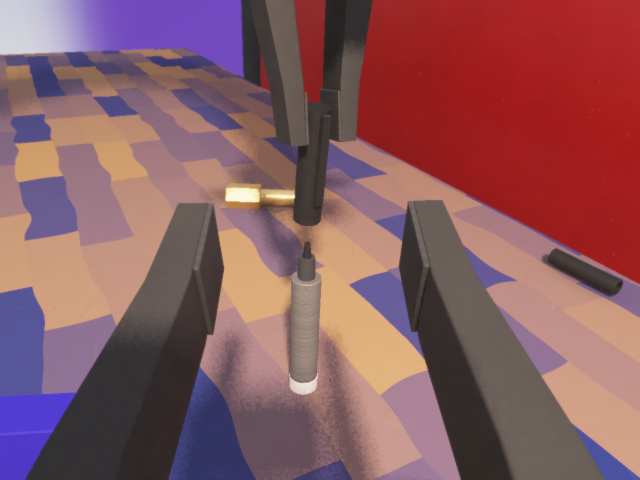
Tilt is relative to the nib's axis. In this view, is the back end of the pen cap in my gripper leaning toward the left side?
No
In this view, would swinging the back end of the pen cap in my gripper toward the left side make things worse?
No
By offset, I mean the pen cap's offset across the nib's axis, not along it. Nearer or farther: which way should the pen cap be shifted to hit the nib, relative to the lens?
Nearer
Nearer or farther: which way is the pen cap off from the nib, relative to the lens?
Farther
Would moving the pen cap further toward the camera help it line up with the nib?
Yes
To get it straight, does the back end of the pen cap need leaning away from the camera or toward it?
Away from the camera
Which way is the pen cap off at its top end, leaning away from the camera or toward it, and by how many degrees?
Toward the camera, 3°
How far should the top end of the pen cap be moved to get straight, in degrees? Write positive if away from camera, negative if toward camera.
+3°
